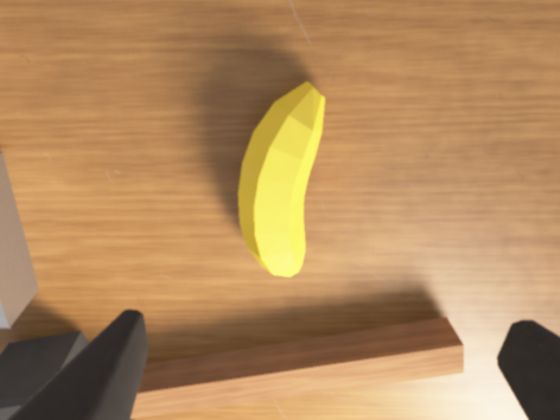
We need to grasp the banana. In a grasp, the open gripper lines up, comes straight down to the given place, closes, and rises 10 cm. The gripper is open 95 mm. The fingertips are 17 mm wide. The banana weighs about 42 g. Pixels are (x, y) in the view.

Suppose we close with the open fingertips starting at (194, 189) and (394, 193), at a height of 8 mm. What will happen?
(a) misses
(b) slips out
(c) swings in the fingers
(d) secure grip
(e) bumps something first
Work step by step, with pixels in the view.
Way in: clear.
The fingers overlap it by 18 mm from their tips.
Width at the pads: 30 mm
Once gripped, the pads press on it head-on.
Weight: about 42 g
Center of mass: (278, 194), 3 mm horizontally from the middle of where it's gripped
The pads can hold that.
Answer: d
